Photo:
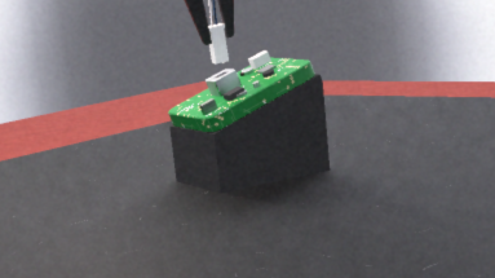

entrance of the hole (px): (220, 75)
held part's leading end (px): (220, 62)
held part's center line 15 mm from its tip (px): (216, 35)
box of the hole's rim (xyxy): [212, 71, 228, 78]
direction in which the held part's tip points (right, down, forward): [0.13, 0.89, 0.43]
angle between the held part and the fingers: 5 degrees
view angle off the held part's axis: 78 degrees
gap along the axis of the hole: 5.6 mm
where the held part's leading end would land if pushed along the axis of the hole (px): (224, 71)
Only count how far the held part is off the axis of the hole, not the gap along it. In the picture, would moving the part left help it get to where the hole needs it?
Yes
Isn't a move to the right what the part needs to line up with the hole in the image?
No
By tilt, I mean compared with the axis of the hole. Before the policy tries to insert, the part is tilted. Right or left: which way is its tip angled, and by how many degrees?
Left, 13 degrees
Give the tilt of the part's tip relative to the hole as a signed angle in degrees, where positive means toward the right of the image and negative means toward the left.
-13°
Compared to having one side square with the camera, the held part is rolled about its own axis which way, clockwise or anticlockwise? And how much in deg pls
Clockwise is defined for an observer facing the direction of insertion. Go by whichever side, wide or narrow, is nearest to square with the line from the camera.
Can't tell exactly from this view: probably between 10 degrees clockwise and 31 degrees anticlockwise. I'd look again from closer, or from another side.
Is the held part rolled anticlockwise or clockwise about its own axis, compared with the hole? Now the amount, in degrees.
Unclear from this view: probably between 13 degrees clockwise and 29 degrees anticlockwise. I'd look again from closer, or from another side.
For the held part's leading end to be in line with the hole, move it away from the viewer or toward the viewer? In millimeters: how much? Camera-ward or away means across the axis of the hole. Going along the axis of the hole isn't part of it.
Hard to tell from this view: somewhere between 8.0 mm toward and 4.0 mm away. A closer look or another angle would help.
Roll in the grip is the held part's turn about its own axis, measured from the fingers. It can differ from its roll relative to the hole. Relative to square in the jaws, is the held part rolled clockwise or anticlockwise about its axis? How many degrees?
Unclear from this view: somewhere between 25 degrees clockwise and 17 degrees anticlockwise. I'd look again from closer, or from another side.
